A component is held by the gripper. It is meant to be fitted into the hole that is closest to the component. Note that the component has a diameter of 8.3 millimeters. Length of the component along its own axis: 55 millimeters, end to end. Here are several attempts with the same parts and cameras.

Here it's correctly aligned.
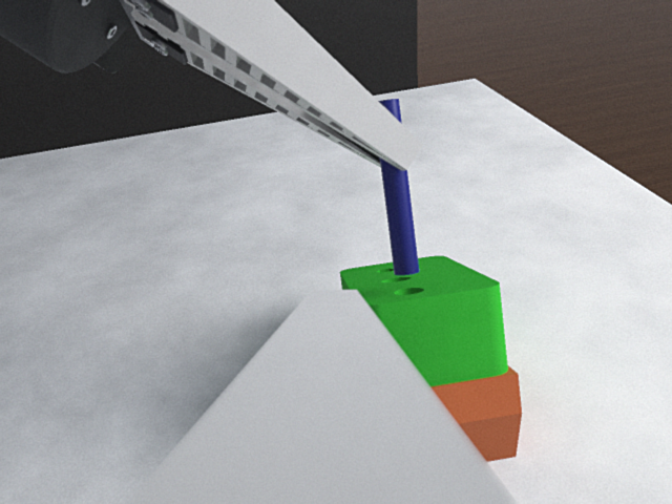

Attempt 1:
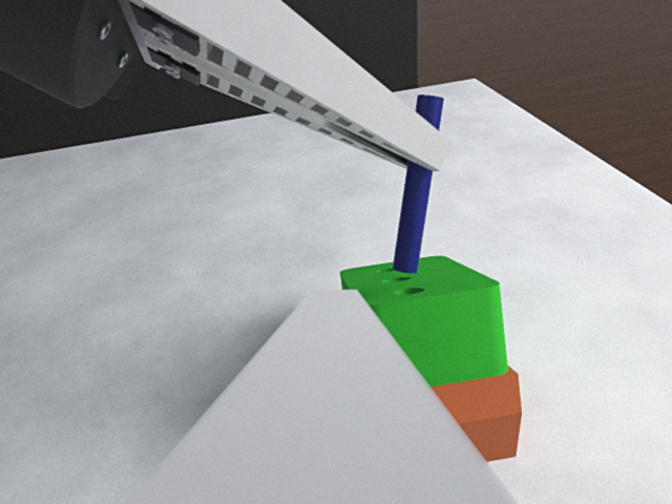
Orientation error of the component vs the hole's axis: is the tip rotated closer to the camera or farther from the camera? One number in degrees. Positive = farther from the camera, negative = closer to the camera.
0.3
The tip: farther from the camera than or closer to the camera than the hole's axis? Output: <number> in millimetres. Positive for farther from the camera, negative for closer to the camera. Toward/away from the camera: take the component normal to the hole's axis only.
-1.2
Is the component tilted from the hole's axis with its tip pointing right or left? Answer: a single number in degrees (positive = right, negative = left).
-15.1
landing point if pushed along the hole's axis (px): (407, 292)
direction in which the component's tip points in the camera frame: [-0.13, 0.98, 0.16]
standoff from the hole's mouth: 7.2 mm

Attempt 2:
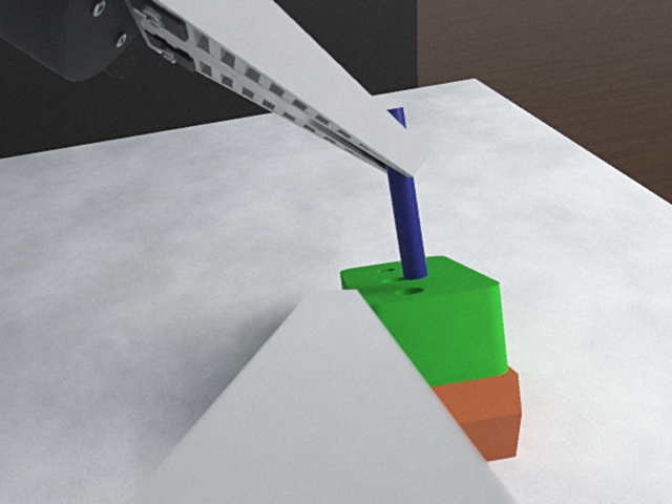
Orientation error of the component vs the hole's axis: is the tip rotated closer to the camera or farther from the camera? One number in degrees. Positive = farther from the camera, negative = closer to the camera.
4.1
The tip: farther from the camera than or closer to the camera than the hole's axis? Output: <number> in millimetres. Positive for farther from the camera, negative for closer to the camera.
4.8
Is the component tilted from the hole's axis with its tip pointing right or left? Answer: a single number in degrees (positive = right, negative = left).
1.7
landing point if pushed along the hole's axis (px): (416, 287)
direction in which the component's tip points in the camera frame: [0.17, 0.96, 0.20]
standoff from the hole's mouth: 3.8 mm

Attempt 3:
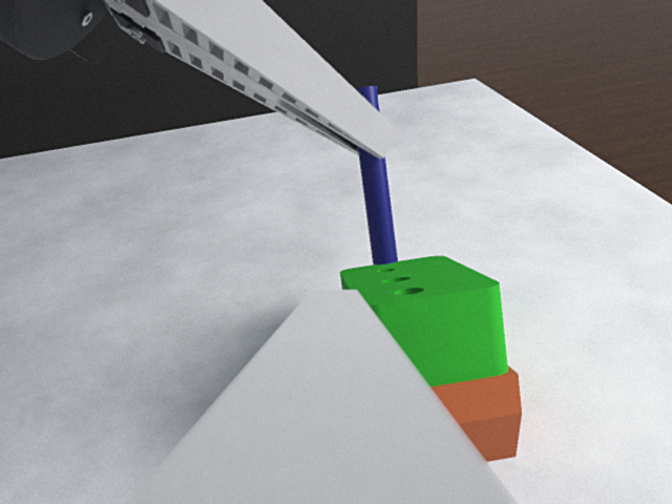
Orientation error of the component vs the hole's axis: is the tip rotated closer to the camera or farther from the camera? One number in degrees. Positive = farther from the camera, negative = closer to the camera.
0.0
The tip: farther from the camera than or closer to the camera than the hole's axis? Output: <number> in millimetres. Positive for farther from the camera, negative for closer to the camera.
-1.5
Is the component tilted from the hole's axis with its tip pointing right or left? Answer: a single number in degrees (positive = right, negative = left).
0.0
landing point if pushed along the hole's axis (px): (389, 294)
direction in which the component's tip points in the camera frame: [0.13, 0.98, 0.13]
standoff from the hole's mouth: 10.8 mm

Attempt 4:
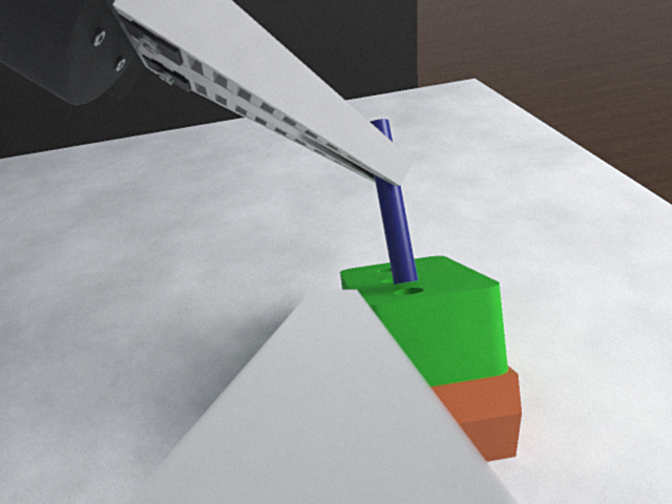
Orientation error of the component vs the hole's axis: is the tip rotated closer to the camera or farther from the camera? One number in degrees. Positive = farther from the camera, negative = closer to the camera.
-11.1
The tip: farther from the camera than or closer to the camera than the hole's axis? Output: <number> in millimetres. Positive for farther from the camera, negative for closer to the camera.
4.3
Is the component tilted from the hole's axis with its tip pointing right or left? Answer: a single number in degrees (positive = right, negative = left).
3.4
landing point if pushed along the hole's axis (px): (406, 288)
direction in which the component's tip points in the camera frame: [0.17, 0.98, -0.07]
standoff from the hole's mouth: 2.2 mm

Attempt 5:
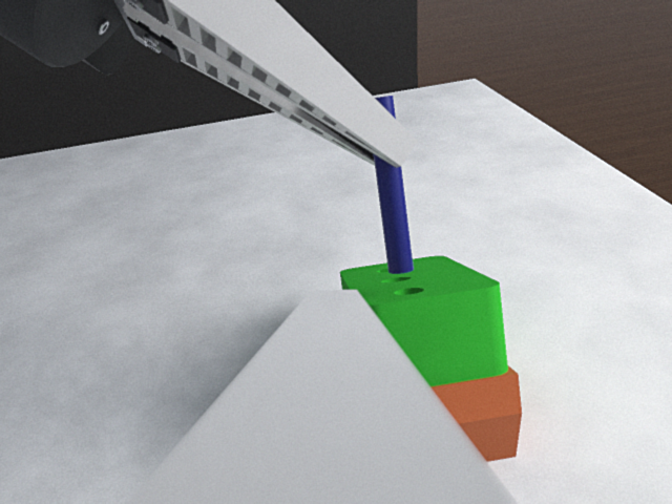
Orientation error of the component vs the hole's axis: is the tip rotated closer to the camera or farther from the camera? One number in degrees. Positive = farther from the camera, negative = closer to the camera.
3.6
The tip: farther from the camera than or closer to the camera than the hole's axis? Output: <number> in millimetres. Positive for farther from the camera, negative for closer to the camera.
-0.4
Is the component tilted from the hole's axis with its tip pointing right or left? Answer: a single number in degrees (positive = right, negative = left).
0.0
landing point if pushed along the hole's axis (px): (403, 292)
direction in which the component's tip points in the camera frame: [0.14, 0.97, 0.20]
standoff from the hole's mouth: 7.3 mm

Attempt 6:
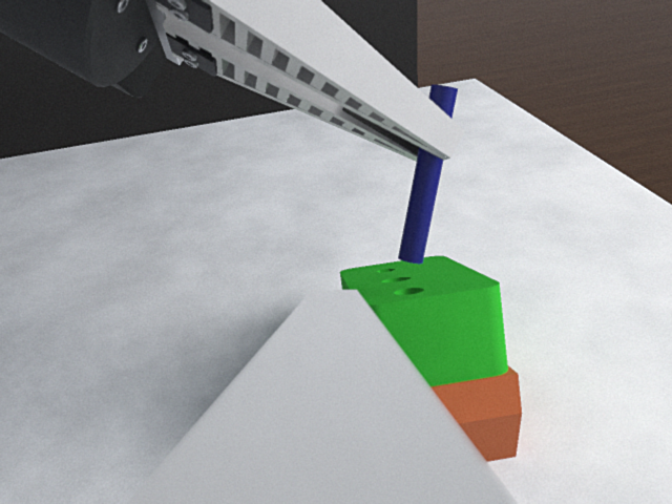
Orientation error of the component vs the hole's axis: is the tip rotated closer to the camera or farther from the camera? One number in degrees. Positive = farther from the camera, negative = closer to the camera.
2.8
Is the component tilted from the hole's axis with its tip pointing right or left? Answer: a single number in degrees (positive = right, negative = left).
-17.5
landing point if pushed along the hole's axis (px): (414, 290)
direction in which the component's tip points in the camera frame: [-0.16, 0.96, 0.21]
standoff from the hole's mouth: 10.2 mm

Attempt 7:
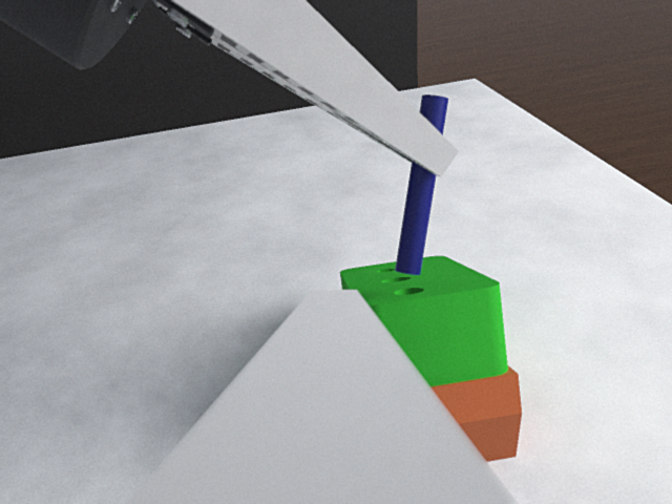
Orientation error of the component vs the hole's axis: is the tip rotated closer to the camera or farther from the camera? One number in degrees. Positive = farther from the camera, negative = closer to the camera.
-2.1
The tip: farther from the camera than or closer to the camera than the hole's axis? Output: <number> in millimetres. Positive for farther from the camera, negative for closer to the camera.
-3.6
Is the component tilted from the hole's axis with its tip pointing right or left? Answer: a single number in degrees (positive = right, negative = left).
-15.7
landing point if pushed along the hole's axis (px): (410, 293)
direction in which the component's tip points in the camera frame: [-0.14, 0.98, 0.12]
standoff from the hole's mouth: 7.0 mm
